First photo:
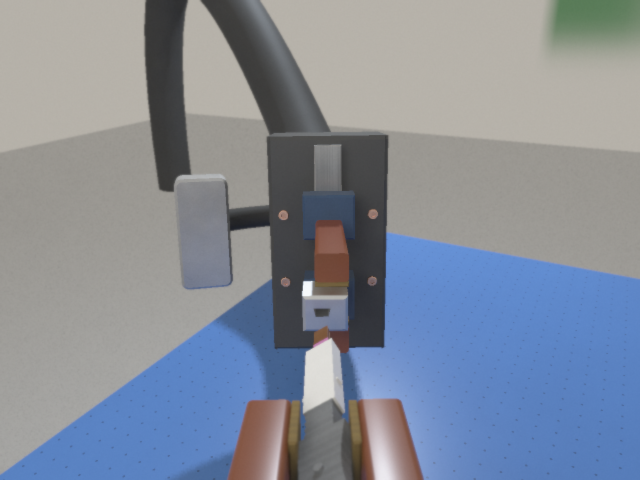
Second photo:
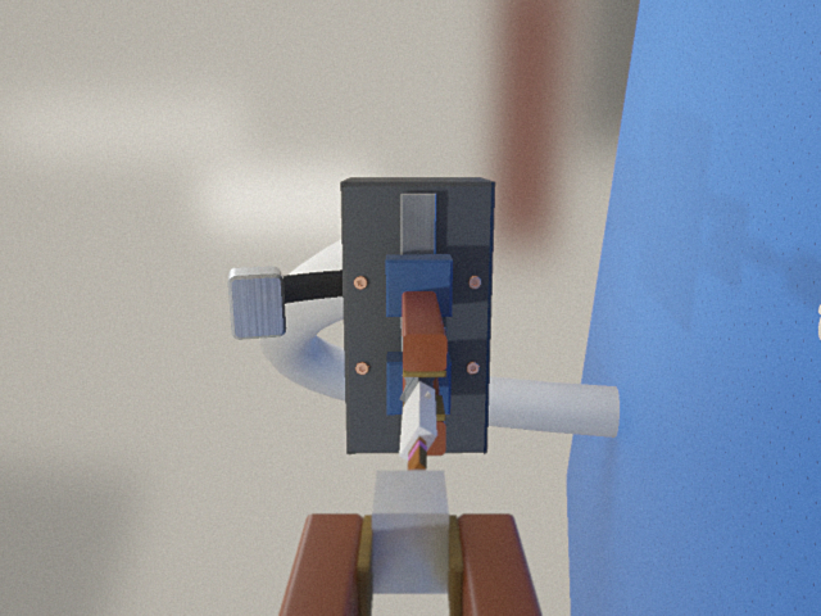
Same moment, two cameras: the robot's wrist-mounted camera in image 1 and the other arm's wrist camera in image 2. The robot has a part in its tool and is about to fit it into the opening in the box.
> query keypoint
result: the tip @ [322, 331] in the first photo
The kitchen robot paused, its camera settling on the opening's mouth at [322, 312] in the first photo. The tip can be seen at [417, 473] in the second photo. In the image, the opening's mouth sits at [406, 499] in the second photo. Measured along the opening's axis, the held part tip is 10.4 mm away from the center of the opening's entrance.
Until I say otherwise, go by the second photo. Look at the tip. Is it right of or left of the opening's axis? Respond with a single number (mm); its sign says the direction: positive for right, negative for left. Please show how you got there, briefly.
Tip at [417, 473], opening at [406, 499]
Gap along the axis ≈ 10.4 mm
Pushed straight in, it lands at [417, 499]
Its miss has a component of 11.0 px right
Scale that way ≈ 5.24 px/mm
Offset = 11.0 / 5.24 = 2.1 mm
=> 2.1
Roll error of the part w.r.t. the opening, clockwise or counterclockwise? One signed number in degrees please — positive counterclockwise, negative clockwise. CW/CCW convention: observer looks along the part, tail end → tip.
30
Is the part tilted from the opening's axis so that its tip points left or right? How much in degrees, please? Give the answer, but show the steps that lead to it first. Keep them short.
Tip at [417, 473]
50 mm back along its center line: [419, 389]
If it were straight, that would be at [415, 389]
The difference has a component of 3.7 px right
At about 3.56 px/mm, that's 3.7 / 3.56 = 1.0 mm
Its tail end leans asin(1.0 / 50) = 1° that way, so its tip points left
=> Left, 1°
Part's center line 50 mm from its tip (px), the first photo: [324, 430]
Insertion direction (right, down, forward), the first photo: [0.00, -0.24, 0.97]
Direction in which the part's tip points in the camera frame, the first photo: [0.00, -0.26, 0.97]
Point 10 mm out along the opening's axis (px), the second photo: [407, 474]
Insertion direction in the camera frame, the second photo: [0.00, 0.23, -0.97]
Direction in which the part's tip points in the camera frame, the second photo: [-0.02, 0.22, -0.97]
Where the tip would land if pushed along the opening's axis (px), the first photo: [322, 318]
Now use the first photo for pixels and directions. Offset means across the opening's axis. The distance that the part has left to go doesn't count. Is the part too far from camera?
Yes
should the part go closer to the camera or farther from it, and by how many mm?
closer to the camera, 2.1 mm
